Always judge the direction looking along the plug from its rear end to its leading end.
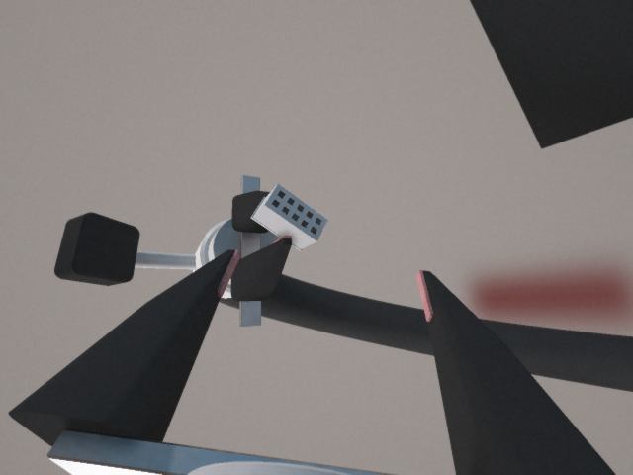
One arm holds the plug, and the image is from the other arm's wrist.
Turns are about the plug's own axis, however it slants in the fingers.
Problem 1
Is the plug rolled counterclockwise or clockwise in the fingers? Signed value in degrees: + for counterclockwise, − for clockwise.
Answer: +31
